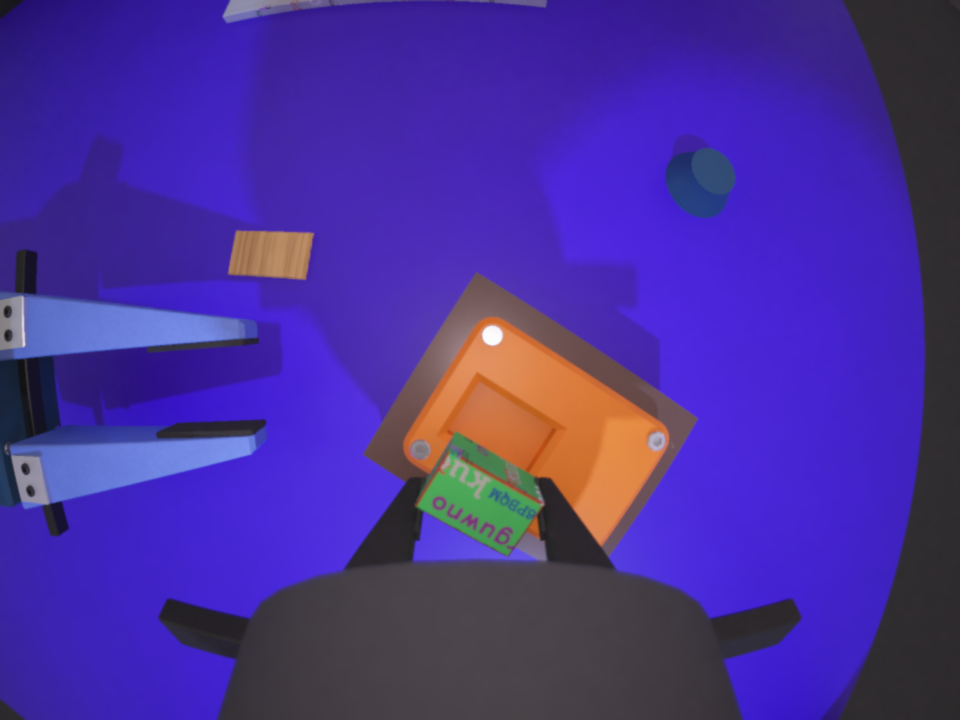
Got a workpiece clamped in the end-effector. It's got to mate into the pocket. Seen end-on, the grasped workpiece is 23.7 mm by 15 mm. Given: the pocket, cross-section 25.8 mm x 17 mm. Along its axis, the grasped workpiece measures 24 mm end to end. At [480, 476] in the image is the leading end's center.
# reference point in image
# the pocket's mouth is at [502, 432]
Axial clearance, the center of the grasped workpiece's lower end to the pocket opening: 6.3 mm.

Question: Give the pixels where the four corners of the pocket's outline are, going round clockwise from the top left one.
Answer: [479, 381], [557, 431], [524, 481], [446, 433]
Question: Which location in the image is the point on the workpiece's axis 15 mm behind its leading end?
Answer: [479, 494]
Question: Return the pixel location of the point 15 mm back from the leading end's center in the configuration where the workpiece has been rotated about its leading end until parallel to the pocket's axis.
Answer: [480, 493]
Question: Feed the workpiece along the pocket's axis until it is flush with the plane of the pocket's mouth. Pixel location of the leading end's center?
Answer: [480, 471]
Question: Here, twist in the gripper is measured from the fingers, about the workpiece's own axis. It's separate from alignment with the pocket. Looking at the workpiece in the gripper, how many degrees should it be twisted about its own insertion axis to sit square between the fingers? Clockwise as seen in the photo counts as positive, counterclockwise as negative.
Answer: -31°
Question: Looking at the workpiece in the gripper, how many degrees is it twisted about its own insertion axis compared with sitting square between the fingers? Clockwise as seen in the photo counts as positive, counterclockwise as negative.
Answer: 31°
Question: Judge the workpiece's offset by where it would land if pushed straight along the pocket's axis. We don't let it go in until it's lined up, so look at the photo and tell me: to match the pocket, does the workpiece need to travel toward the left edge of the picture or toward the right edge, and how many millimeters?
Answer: Toward the right edge, 6.0 mm
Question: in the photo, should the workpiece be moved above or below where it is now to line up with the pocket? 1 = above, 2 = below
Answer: 1
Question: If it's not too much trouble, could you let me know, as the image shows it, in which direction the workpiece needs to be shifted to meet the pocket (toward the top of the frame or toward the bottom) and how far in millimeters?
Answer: Toward the top of the frame, 10.8 mm
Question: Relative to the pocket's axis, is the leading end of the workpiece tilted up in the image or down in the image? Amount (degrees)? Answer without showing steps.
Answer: 1 degree up
